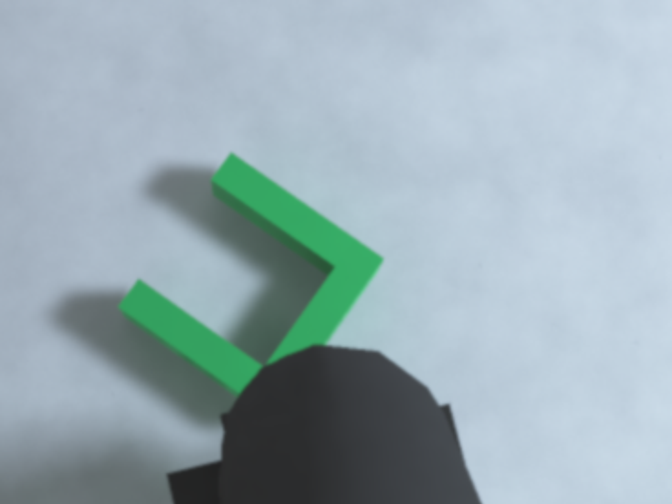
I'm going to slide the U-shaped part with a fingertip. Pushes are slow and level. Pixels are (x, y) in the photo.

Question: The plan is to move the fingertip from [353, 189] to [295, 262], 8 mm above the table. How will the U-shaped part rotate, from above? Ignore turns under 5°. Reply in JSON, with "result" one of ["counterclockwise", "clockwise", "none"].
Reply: {"result": "none"}
